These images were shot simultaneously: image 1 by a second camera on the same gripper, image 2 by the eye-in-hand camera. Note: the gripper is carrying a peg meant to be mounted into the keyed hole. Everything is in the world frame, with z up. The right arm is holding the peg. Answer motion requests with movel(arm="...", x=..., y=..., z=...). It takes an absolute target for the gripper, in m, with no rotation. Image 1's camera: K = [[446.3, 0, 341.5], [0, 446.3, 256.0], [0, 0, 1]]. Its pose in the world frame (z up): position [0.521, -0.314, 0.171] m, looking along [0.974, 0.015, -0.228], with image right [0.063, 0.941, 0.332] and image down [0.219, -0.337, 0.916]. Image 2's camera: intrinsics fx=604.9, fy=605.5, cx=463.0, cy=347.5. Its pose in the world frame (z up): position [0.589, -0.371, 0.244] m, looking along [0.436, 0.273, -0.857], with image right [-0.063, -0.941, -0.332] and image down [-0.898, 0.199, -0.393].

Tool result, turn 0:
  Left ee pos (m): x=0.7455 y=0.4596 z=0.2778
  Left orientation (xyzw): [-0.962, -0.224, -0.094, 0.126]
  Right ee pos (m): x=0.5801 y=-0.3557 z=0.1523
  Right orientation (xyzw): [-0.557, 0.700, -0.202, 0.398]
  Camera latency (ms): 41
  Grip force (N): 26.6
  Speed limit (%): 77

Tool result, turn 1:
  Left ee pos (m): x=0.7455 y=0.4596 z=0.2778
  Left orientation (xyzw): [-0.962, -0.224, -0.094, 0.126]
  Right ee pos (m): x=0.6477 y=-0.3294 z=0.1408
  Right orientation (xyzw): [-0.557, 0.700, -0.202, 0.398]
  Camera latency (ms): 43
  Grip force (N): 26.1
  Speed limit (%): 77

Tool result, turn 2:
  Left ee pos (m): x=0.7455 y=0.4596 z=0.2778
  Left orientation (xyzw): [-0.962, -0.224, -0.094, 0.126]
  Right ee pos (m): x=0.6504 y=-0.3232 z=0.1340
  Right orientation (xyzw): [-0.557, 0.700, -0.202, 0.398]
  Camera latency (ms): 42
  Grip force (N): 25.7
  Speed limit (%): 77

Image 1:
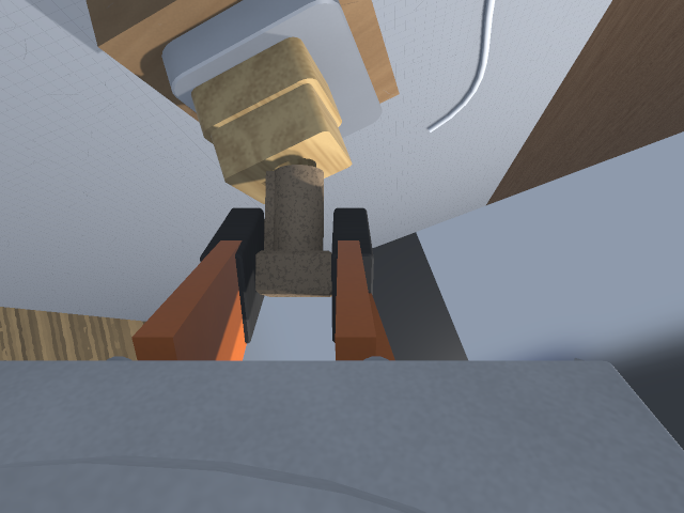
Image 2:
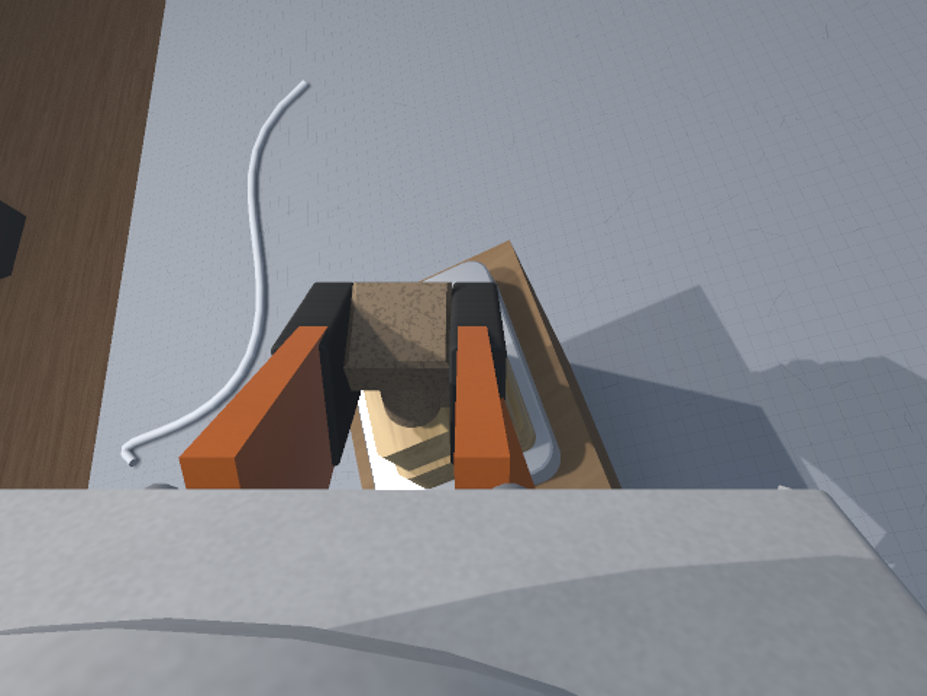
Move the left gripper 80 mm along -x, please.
movel(arm="left", x=0.6655, y=0.4596, z=0.2778)
